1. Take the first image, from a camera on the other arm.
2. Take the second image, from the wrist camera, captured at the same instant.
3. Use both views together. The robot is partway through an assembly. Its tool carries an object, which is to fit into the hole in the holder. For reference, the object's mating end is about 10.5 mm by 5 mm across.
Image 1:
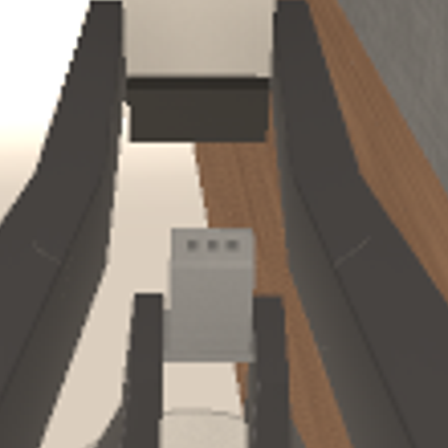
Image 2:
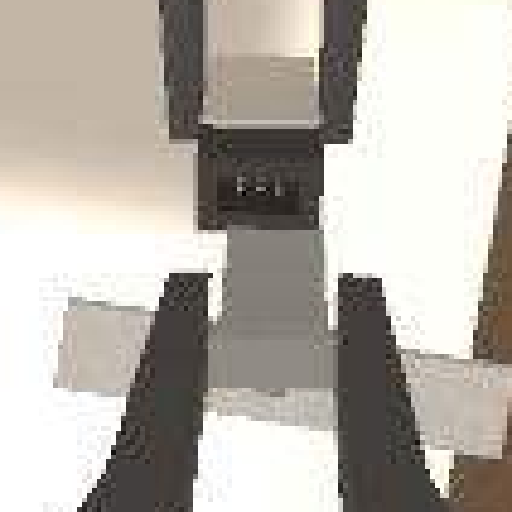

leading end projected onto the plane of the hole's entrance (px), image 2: x=275, y=159
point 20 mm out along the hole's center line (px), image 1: x=197, y=210
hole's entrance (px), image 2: x=259, y=196
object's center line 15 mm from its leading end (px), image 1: x=208, y=320
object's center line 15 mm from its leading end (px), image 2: x=272, y=334
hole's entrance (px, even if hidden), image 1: x=198, y=103
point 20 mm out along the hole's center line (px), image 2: x=257, y=294
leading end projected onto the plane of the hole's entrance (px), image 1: x=214, y=142
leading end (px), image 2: x=275, y=247
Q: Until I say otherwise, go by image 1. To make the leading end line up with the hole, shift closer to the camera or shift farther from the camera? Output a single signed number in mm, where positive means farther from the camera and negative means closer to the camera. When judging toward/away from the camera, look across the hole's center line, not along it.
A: 5.4
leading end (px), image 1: x=212, y=245
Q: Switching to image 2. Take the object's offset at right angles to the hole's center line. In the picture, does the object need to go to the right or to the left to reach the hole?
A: It needs to go to the left.
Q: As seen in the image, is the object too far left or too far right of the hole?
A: Too far right
